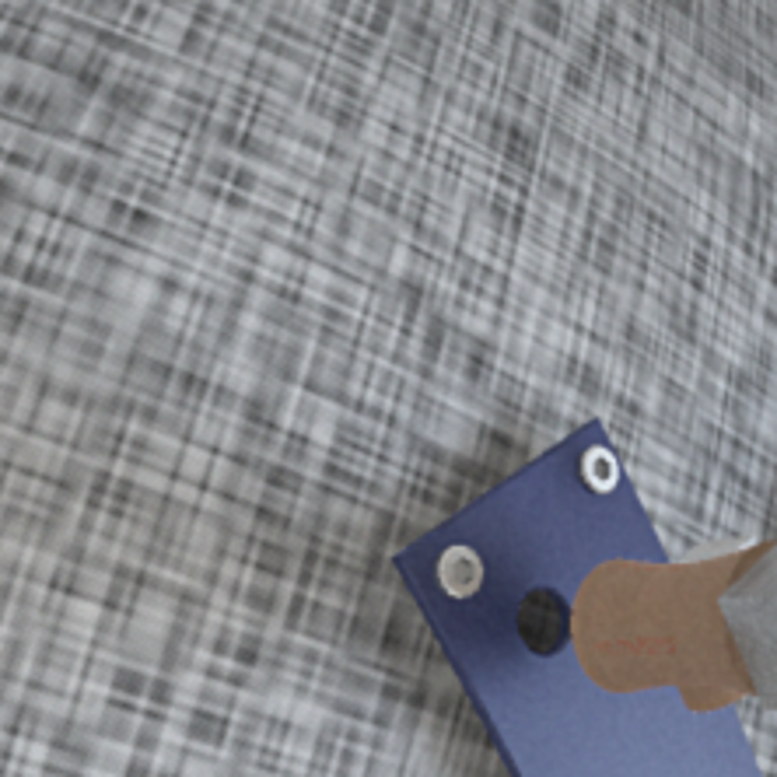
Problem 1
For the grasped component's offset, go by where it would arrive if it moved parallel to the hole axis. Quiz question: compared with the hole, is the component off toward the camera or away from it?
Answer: Away from it
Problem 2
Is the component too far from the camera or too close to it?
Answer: Too far from the camera, by 3.1 mm.
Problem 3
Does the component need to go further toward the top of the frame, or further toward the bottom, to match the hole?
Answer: Further toward the top
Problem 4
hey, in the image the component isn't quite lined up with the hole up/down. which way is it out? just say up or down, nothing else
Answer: down
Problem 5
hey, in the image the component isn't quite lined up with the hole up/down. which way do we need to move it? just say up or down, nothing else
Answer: up
